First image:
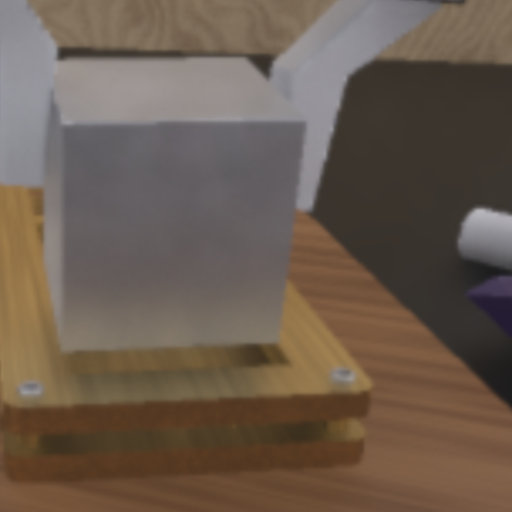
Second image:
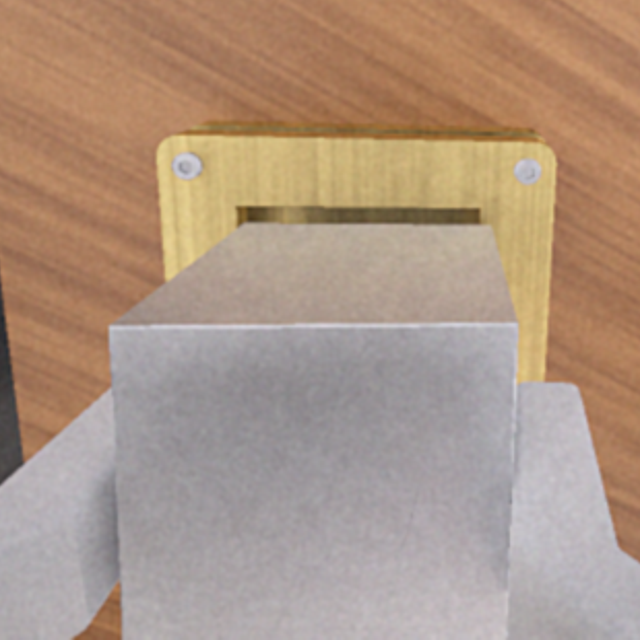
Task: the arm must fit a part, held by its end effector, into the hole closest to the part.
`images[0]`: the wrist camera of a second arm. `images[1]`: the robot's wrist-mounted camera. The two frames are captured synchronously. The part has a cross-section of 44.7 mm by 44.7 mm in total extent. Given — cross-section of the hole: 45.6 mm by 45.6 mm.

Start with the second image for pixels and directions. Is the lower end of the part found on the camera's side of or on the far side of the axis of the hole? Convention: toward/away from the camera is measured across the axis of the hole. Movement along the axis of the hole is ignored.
Far side
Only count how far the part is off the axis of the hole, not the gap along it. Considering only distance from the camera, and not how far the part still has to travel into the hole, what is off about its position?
It is too far from the camera
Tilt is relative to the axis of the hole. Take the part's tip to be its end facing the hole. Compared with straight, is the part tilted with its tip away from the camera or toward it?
It's tilted with its tip away from the camera.
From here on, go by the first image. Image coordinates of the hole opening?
[162, 324]
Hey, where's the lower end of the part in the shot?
[152, 298]
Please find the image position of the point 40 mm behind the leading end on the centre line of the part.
[162, 121]
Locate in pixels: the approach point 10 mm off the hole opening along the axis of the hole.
[164, 282]
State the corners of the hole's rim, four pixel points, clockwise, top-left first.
[51, 290], [237, 284], [292, 364], [70, 374]
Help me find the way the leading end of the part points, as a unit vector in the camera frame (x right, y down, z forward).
[-0.01, 0.86, 0.50]
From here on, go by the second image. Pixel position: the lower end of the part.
[369, 339]
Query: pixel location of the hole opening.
[361, 318]
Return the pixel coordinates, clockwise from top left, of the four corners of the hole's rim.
[235, 205], [481, 207], [474, 419], [246, 424]
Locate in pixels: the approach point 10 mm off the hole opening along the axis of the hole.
[354, 343]
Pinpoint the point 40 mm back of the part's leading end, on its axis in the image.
[330, 472]
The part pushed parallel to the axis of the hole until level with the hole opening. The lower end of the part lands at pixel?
[372, 325]
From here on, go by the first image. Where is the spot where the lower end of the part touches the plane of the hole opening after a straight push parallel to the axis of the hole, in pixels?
[151, 322]
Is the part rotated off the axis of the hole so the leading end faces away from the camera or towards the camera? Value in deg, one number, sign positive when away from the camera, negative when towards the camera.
5
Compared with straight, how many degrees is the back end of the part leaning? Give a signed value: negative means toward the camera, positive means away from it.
-5°
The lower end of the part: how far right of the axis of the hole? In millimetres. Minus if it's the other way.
-2.4
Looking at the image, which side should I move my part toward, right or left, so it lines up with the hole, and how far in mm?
Right, 2.4 mm
